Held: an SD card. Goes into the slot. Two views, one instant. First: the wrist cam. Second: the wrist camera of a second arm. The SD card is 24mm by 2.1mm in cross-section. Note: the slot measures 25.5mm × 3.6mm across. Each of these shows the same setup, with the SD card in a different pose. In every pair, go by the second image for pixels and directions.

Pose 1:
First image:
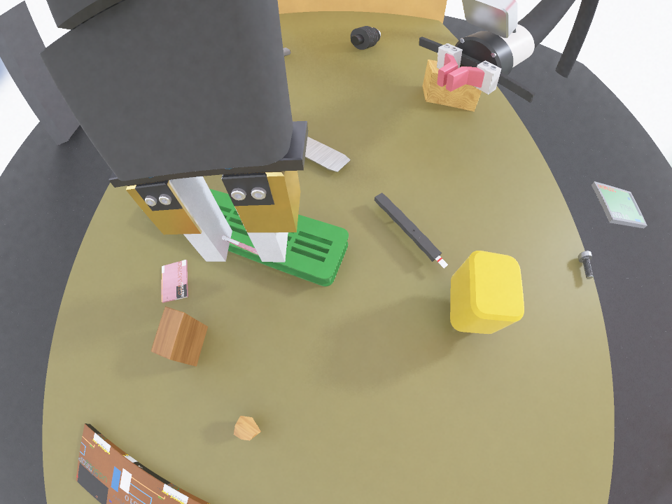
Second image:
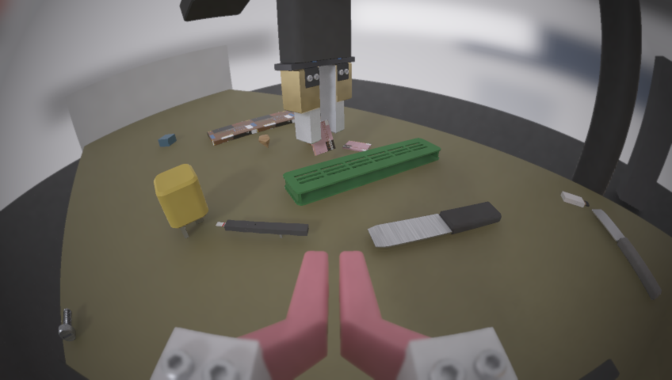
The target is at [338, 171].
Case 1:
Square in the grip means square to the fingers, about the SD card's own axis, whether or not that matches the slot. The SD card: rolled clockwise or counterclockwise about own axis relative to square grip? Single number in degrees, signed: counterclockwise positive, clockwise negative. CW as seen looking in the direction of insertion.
-21
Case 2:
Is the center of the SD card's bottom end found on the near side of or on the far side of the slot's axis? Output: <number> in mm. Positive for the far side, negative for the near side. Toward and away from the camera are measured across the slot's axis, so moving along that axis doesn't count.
25.7
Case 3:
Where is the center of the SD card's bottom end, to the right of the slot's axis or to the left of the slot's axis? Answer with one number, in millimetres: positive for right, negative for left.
-12.8
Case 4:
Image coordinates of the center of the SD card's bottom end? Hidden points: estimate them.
[325, 152]

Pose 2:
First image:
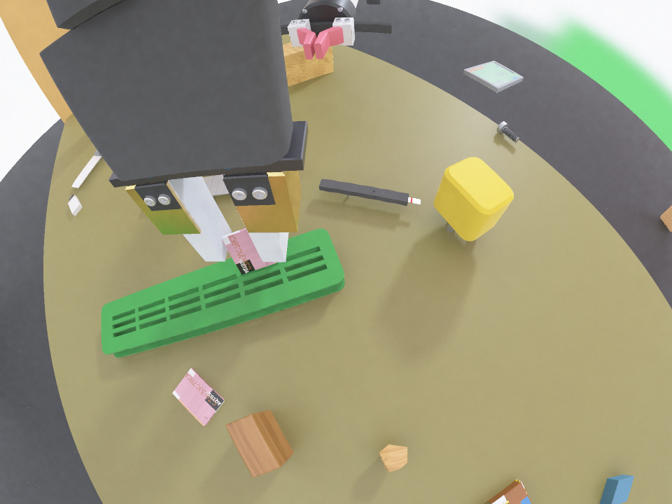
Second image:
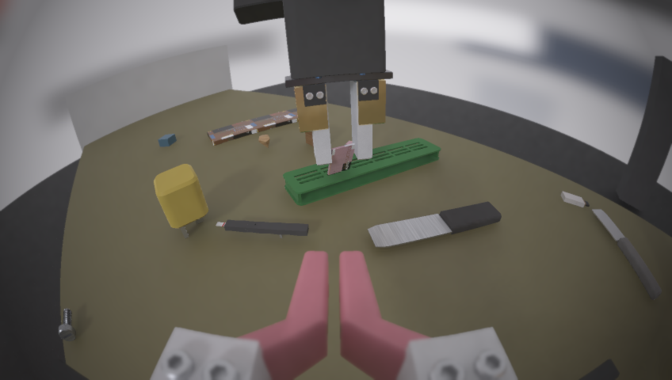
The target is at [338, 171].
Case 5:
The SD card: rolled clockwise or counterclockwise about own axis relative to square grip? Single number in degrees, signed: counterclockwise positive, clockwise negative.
18
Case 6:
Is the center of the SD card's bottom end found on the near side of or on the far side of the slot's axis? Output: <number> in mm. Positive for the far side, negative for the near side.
-0.2
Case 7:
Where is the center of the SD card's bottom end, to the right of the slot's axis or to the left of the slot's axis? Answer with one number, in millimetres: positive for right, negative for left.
0.1
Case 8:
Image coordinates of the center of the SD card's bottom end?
[338, 171]

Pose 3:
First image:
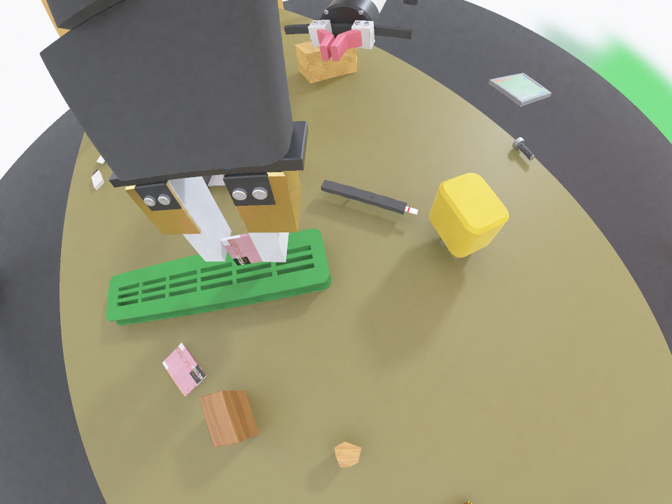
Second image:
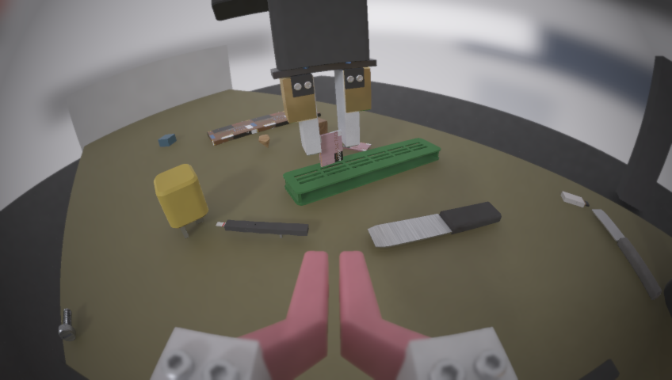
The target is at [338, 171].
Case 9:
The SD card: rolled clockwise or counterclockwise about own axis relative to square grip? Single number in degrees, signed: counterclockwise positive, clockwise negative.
11
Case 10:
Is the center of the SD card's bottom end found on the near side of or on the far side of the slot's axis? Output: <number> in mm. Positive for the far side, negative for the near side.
3.5
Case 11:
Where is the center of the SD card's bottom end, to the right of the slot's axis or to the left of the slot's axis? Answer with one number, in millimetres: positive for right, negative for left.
-6.2
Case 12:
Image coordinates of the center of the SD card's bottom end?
[332, 163]

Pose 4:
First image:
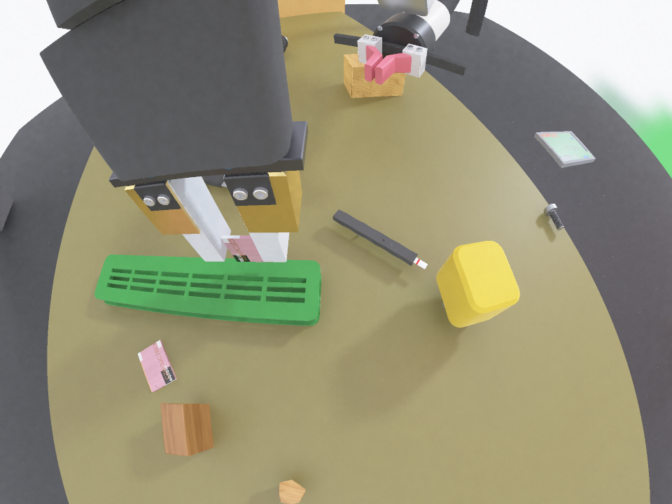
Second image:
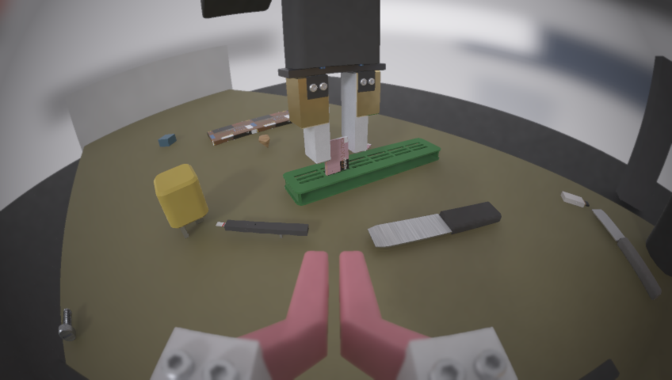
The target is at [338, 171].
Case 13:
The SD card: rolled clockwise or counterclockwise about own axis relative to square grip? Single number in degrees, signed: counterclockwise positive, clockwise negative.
0
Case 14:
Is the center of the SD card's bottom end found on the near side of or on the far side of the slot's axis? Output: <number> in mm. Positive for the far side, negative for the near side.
-12.1
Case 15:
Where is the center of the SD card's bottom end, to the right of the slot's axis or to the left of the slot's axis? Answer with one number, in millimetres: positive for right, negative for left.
-1.1
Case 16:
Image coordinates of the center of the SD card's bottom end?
[337, 171]
